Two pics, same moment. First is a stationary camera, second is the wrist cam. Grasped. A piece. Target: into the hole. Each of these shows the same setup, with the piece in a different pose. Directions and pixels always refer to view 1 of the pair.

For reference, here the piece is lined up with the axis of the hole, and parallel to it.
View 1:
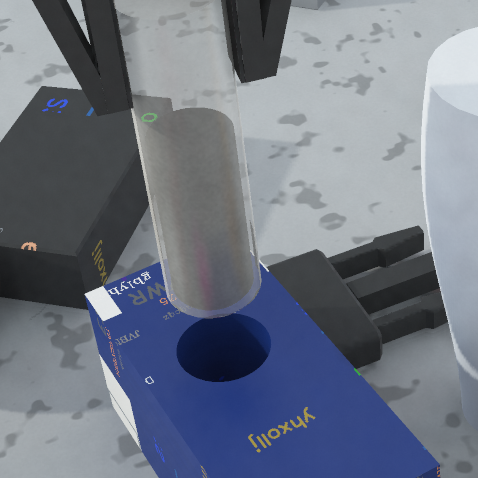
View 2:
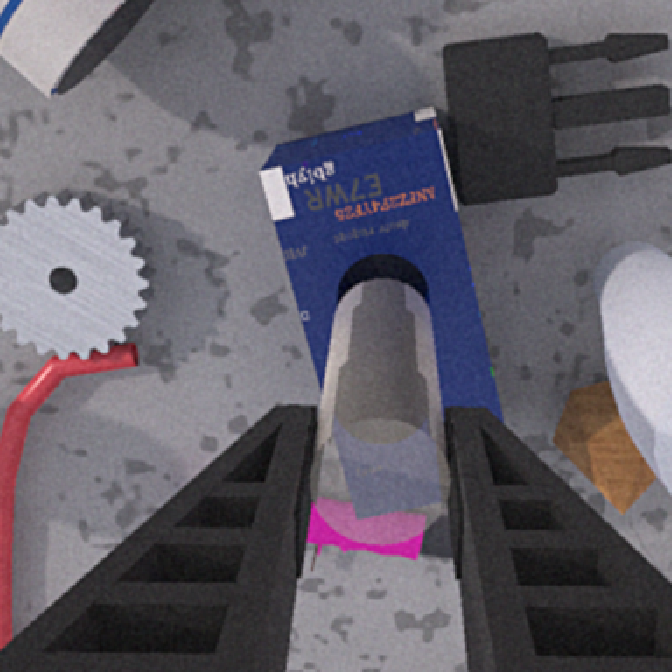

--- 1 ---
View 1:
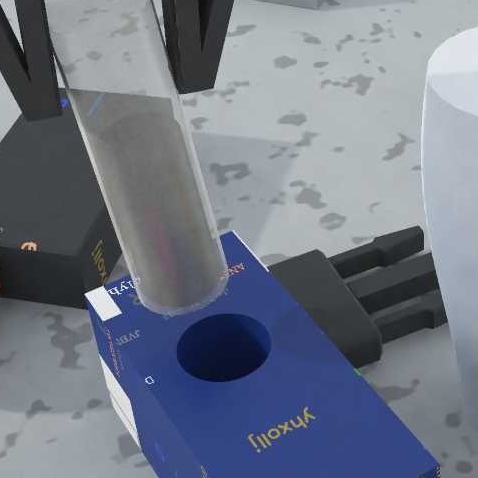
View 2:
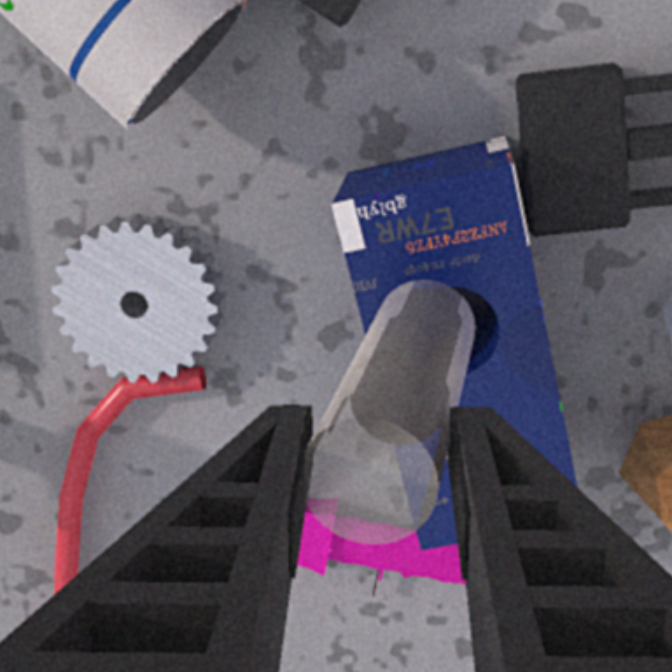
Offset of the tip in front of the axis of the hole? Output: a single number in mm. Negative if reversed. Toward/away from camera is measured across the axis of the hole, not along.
-4.7
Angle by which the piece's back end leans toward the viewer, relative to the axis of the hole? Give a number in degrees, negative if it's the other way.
+1
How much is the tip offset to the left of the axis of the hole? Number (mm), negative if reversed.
+5.2
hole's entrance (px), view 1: (223, 346)
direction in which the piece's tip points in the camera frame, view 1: [0.18, 0.75, 0.63]

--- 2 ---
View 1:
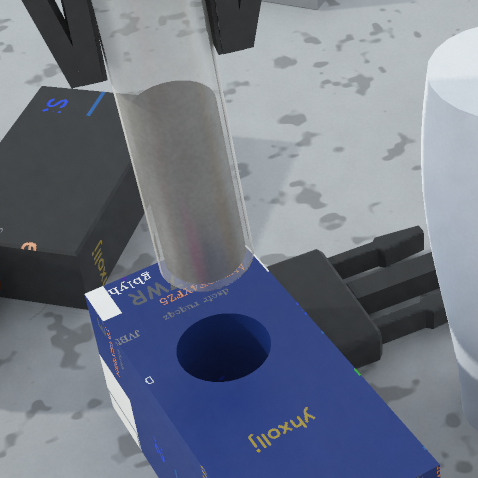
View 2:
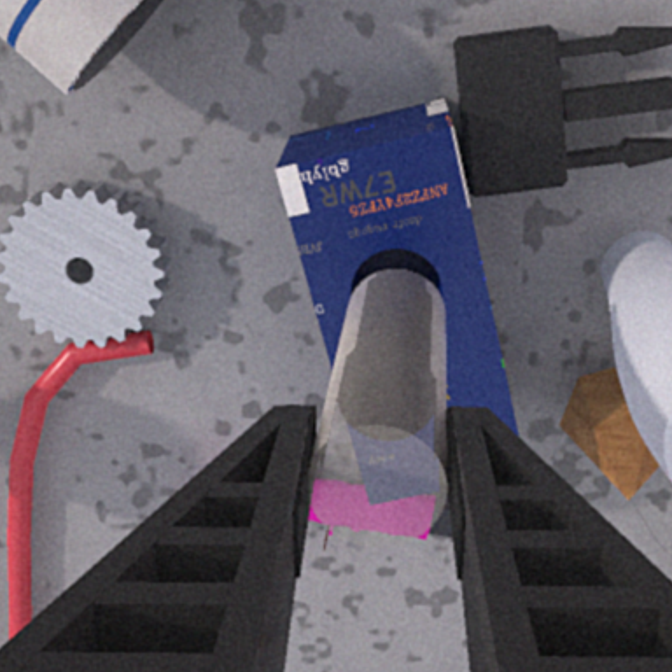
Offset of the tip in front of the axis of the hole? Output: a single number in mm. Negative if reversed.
-2.6
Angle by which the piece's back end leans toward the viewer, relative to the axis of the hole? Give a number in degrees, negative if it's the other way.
0
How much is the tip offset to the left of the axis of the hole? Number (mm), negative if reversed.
+0.5
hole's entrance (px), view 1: (223, 346)
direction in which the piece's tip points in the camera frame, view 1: [0.14, 0.77, 0.63]
